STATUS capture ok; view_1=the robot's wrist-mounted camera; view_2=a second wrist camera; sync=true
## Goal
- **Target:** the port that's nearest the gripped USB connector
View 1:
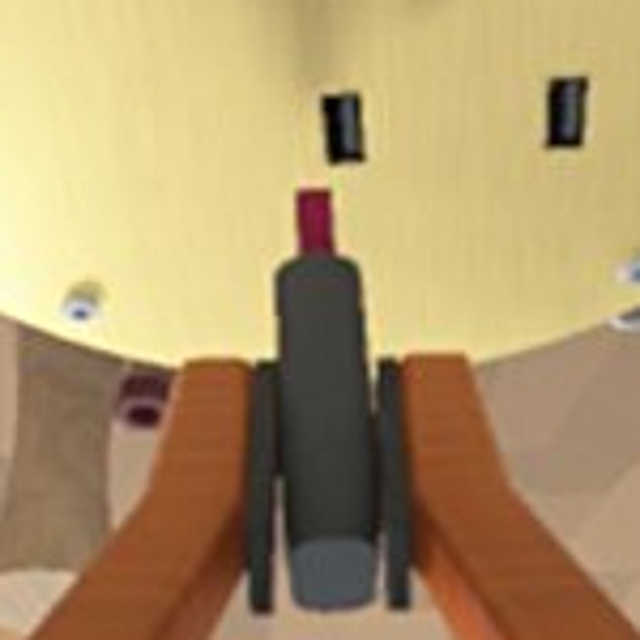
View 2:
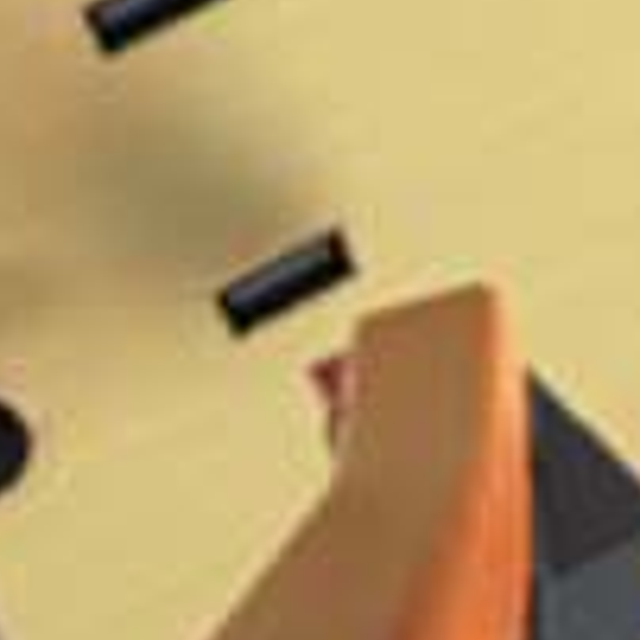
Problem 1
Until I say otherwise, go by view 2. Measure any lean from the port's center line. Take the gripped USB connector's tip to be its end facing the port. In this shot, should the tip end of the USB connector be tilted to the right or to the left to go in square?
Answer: It should be tilted to the left.
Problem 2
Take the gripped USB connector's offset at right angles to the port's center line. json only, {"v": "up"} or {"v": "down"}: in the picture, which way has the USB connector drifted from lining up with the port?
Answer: {"v": "down"}
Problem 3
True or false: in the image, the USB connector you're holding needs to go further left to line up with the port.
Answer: True
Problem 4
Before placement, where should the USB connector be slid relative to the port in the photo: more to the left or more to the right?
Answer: It should be slid more to the left.
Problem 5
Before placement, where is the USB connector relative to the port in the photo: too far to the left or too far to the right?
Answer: It's too far to the right.
